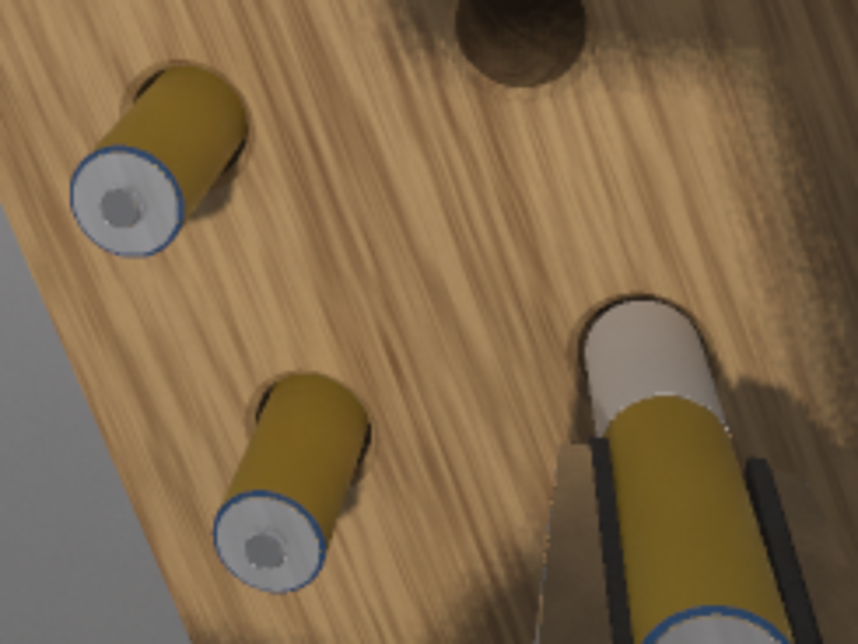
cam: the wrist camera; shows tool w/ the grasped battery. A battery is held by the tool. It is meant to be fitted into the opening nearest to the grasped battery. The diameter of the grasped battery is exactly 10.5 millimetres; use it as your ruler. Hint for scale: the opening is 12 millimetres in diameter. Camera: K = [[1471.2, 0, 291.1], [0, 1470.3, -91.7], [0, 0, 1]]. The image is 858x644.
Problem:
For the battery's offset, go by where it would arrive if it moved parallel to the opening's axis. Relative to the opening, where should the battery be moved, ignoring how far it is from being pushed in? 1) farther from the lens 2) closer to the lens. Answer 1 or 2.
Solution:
1
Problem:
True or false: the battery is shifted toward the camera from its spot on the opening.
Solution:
True
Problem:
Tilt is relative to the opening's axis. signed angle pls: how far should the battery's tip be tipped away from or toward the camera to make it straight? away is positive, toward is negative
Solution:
-3°
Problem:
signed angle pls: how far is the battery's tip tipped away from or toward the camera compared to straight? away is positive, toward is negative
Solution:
+3°
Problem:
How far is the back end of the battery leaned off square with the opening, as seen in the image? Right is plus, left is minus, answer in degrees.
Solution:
6°
